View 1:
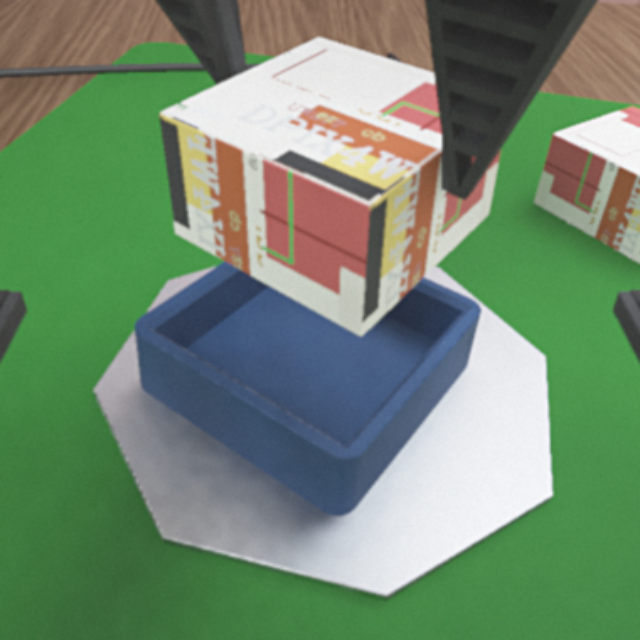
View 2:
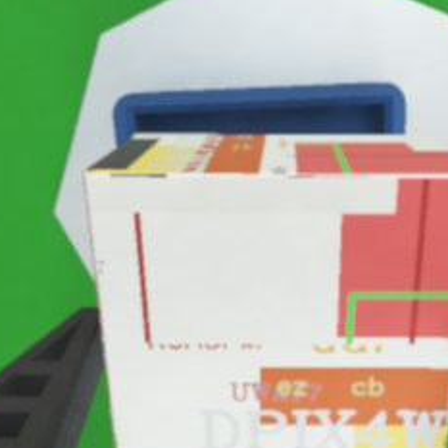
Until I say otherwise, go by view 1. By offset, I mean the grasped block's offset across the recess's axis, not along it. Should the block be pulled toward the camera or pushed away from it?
pushed
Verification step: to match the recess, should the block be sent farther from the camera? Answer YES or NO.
YES
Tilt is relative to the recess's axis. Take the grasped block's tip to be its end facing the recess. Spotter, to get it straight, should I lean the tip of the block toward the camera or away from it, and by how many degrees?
Toward the camera, 3.4°
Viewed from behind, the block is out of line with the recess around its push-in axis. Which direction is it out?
Clockwise
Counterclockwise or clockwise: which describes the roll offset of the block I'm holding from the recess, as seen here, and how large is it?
Clockwise, 2.5°.
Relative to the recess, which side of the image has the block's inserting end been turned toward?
Right
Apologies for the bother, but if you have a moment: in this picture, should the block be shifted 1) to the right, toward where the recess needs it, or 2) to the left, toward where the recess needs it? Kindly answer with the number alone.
2
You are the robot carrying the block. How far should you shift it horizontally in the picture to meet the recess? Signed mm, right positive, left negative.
-4 mm
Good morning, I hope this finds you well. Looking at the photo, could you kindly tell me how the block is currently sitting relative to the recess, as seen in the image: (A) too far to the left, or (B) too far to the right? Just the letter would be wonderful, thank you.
B
